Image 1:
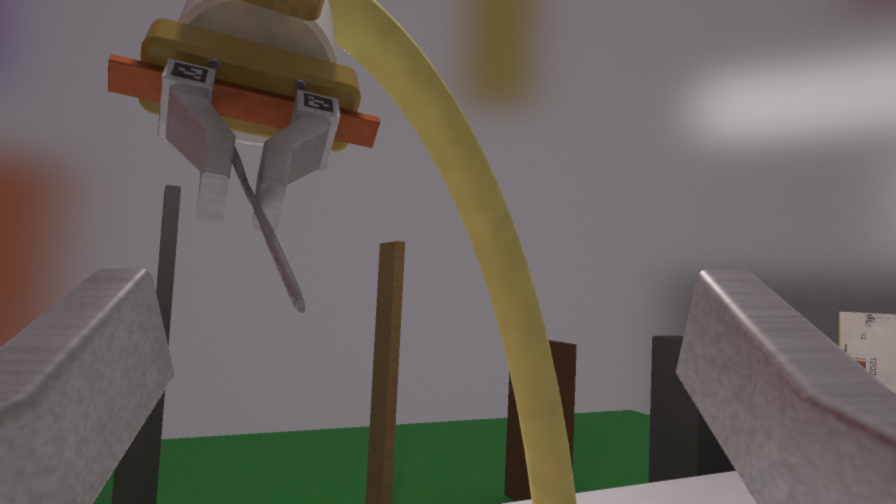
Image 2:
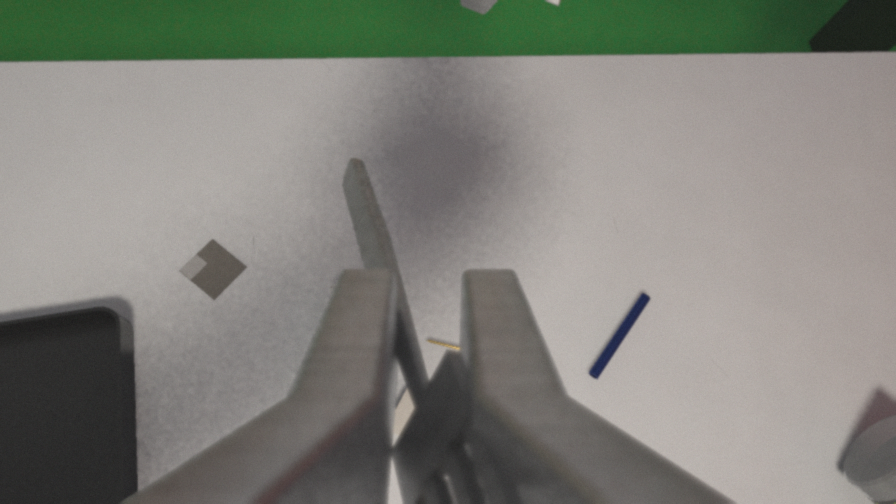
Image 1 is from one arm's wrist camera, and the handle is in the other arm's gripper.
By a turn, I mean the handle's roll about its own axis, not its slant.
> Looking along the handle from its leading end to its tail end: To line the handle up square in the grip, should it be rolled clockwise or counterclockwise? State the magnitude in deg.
24° clockwise
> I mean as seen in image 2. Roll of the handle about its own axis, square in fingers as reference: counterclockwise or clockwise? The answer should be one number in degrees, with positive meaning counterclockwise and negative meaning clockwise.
-24
